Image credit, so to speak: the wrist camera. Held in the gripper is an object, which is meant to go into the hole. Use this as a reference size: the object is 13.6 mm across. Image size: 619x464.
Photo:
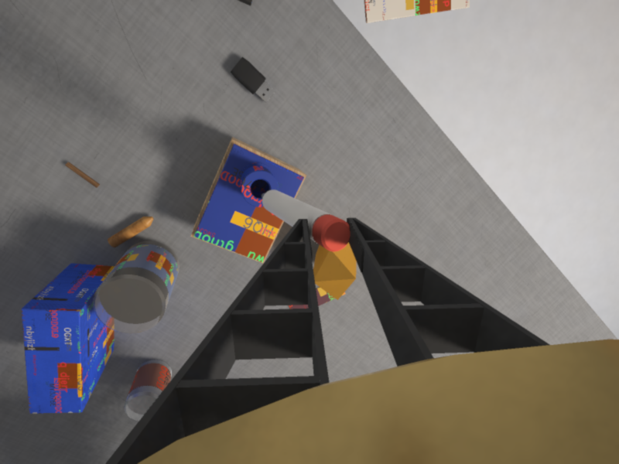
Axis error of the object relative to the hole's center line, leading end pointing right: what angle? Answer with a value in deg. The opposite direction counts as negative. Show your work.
Leading end at [262, 194]
50 mm back along its center line: [288, 209]
If it were straight, that would be at [269, 215]
The difference has a component of 18.9 px right
At about 1.83 px/mm, that's 18.9 / 1.83 = 10.3 mm
Its tail end leans asin(10.3 / 50) = 12° that way, so its leading end points left
Answer: -12
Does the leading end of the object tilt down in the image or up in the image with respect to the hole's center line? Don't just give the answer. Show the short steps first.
Leading end at [262, 194]
50 mm back along its center line: [288, 209]
If it were straight, that would be at [269, 215]
The difference has a component of 4.7 px up in the image
At about 1.77 px/mm, that's 4.7 / 1.77 = 2.7 mm
Its tail end leans asin(2.7 / 50) = 3° that way, so its leading end points down in the image
Answer: Down
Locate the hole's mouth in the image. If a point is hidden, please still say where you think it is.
[260, 189]
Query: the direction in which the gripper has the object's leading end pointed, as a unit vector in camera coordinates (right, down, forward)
[-0.39, -0.25, 0.89]
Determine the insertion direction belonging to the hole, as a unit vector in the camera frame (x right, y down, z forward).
[-0.19, -0.32, 0.93]
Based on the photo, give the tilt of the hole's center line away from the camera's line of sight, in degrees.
13°
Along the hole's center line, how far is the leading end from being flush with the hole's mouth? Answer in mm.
Can't tell exactly from nearly end-on: roughly 3 to 29 mm. A look from the side would help.
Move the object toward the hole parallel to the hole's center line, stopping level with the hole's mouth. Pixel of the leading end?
[260, 189]
